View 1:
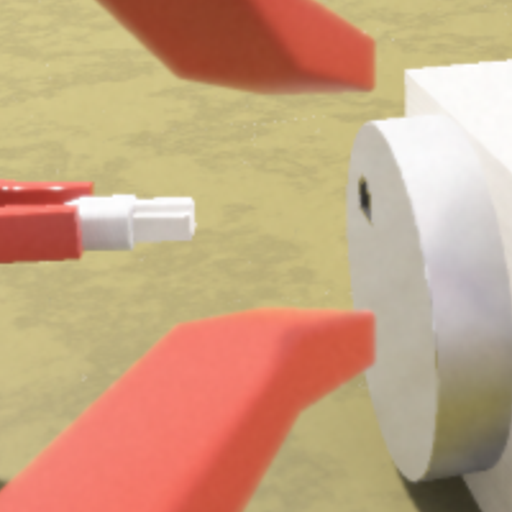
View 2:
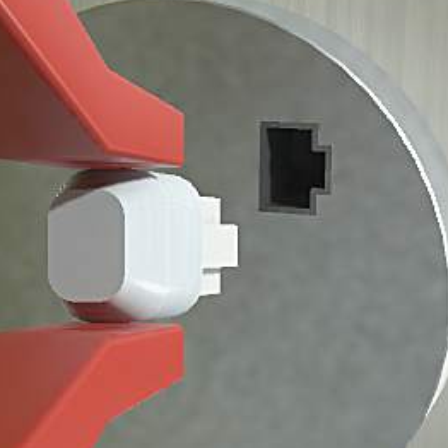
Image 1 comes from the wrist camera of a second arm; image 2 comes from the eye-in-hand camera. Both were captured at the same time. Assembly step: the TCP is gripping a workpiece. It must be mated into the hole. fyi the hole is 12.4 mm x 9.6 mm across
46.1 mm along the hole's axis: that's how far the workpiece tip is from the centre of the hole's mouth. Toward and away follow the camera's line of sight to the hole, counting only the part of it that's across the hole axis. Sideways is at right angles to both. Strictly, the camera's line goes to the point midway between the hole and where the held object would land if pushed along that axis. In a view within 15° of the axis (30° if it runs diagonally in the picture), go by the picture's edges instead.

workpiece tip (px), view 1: (192, 221)
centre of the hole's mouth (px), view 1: (365, 201)
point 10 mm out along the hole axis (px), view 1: (328, 205)
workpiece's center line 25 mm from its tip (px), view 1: (96, 223)
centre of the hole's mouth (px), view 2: (288, 168)
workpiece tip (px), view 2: (195, 245)
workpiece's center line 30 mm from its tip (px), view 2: (104, 245)
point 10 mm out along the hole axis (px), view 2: (269, 177)
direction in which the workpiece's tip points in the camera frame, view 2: [0.35, 0.00, 0.94]
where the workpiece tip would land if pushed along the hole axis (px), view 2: (295, 190)
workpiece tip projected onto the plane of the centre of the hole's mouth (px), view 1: (368, 200)
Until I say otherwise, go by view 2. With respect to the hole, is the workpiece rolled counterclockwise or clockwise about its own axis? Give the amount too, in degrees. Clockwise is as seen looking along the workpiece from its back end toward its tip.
counterclockwise, 4°
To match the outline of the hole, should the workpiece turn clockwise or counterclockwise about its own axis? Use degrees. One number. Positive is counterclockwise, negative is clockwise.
-4
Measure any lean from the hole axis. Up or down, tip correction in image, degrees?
Up 9°
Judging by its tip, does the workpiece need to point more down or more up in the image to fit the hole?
up
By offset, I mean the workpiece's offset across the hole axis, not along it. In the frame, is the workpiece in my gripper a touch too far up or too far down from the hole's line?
down
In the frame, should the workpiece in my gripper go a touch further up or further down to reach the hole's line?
up
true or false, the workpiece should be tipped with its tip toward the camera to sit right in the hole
true
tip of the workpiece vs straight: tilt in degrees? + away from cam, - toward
+7°
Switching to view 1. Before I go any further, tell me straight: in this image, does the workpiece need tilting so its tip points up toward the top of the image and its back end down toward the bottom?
Yes
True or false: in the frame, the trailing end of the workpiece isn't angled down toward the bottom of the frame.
True
